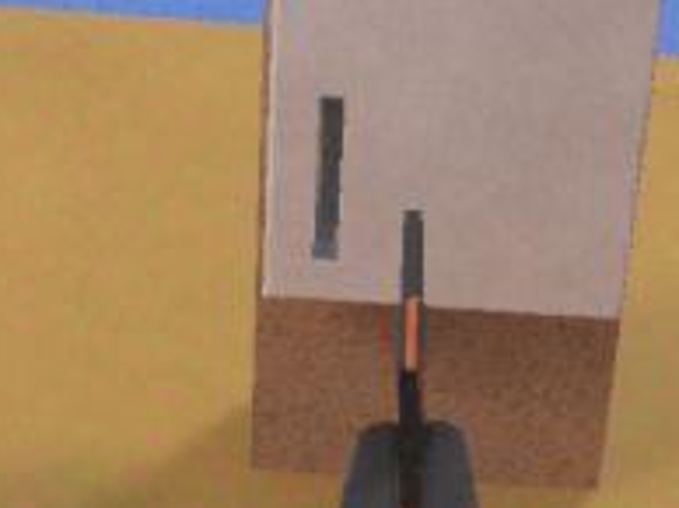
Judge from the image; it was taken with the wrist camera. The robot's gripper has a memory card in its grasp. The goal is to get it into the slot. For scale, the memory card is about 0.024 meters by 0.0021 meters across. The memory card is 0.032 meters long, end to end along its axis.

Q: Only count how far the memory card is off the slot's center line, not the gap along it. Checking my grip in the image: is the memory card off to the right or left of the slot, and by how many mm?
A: Right, 12.3 mm

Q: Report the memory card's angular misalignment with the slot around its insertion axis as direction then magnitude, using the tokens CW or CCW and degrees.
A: CCW 5

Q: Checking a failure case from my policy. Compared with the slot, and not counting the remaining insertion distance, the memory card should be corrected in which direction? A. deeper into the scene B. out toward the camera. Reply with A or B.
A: A

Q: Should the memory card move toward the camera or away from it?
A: away
